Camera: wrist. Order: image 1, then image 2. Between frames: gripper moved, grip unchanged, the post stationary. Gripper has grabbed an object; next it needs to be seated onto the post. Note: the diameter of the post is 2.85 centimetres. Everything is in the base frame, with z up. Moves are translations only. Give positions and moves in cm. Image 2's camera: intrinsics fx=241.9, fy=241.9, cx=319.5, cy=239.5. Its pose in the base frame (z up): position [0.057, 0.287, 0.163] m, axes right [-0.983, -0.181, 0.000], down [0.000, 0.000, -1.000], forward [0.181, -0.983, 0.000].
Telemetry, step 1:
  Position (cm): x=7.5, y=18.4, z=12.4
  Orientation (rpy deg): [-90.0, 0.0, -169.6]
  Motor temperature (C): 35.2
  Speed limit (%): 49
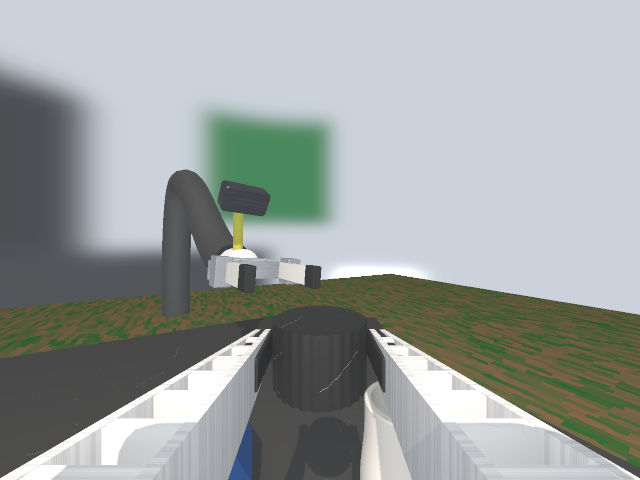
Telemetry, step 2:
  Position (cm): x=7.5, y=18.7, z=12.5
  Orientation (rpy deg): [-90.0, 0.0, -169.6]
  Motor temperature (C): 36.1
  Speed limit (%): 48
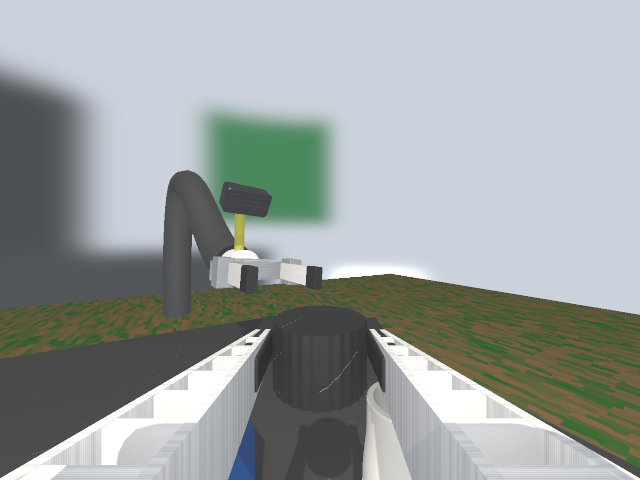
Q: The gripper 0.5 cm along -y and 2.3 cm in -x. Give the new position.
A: x=5.2, y=18.2, z=12.5

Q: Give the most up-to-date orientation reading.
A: [-90.0, 0.0, -169.6]
